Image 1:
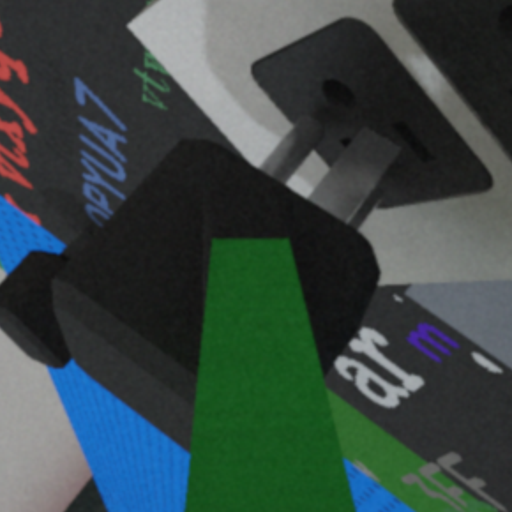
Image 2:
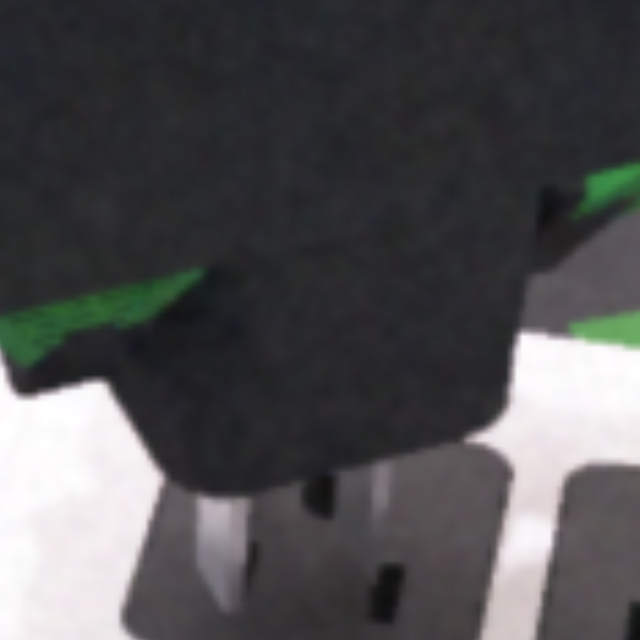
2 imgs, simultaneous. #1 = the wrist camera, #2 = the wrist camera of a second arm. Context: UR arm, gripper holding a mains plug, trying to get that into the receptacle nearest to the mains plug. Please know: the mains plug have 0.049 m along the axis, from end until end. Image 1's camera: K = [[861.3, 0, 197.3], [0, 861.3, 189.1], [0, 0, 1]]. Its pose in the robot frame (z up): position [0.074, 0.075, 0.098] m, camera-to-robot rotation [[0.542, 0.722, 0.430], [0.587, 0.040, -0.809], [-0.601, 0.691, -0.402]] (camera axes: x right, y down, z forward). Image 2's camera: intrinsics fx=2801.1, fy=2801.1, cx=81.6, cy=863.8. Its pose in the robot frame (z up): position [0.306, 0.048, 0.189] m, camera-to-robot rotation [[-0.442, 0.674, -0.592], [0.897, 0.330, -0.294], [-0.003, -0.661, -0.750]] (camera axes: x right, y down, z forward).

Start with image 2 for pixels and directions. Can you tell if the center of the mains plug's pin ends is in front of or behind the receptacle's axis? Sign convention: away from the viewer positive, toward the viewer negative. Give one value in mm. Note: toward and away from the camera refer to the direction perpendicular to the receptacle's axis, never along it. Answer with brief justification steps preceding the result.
Image 2: tip at [264, 533], receptacle at [321, 541]
Image 1: tip at [346, 144], receptacle at [363, 124]
Let g be the gap along the axis, d the offset away from image 2's camera, and s the offset to the right in image 2
s ≈ -4.9 mm
In image 2 it looks 0.3 mm out along the axis: 0.74 g + 0.67 d + 0.01 s = 0.3
In image 1 it looks -0.2 mm across the axis (right is positive): -0.97 d + 0.24 s = -0.2
Solving: g = 1.4 mm, d = -1.0 mm
Final answer: -1.0
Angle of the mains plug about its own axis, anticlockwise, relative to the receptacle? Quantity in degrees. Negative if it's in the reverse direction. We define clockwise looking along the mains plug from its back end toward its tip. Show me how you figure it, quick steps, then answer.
Across its tip, its midline runs from [187, 554] to [339, 513]
Matched to the receptacle, that would run from [183, 521] to [345, 546]
So it's rolled about 34° anticlockwise
Final answer: 34
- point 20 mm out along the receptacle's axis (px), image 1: [288, 219]
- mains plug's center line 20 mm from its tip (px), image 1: [272, 237]
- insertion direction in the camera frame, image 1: [0.60, -0.69, 0.40]
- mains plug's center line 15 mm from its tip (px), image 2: [272, 396]
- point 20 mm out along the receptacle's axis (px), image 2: [336, 356]
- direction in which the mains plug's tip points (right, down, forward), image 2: [0.00, 0.66, 0.75]
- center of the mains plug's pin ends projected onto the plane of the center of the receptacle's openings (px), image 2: [263, 546]
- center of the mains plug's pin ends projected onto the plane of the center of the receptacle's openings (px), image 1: [351, 138]
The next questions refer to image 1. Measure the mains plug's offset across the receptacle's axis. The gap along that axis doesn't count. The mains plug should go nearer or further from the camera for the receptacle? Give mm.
Nearer, 5.1 mm.
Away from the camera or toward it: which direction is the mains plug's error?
Away from the camera.
